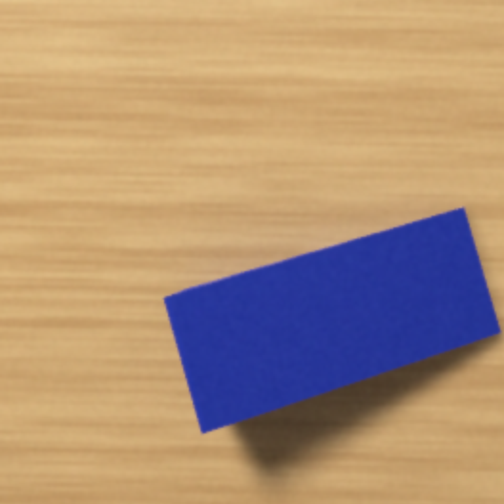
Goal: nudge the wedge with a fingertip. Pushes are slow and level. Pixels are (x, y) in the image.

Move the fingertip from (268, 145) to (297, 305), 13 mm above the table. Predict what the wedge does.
It slides along with almost no turn.
